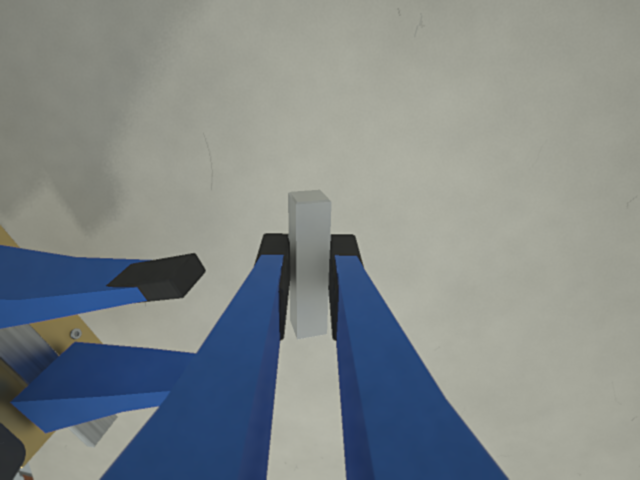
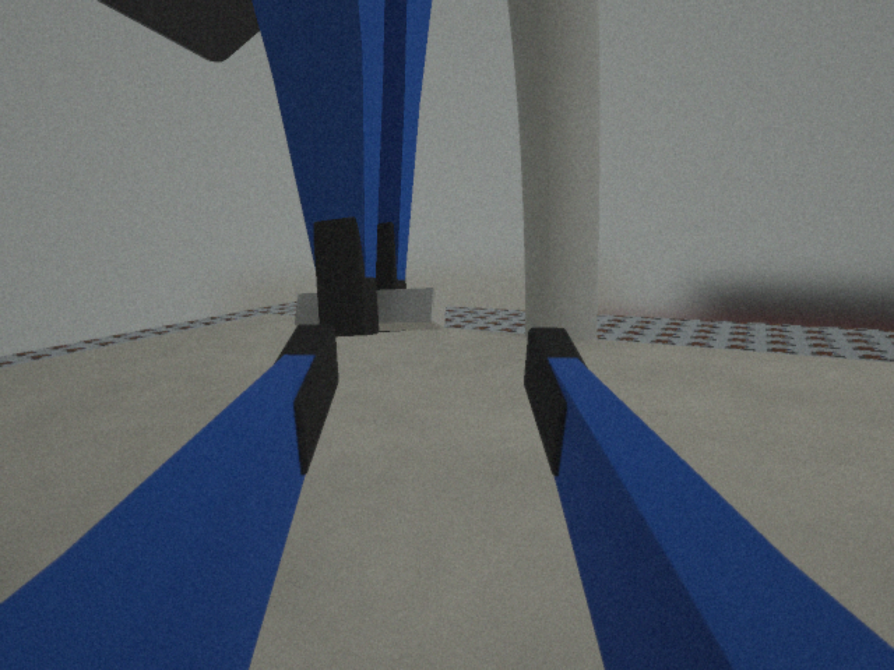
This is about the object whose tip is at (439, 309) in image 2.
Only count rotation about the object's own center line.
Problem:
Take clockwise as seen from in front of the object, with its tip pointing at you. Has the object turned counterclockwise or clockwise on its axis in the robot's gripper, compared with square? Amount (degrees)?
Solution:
16° clockwise

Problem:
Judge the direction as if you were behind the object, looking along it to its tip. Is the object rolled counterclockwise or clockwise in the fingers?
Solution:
Counterclockwise

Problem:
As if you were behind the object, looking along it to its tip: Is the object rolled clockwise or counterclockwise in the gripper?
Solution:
Counterclockwise

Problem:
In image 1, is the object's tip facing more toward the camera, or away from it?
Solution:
Away
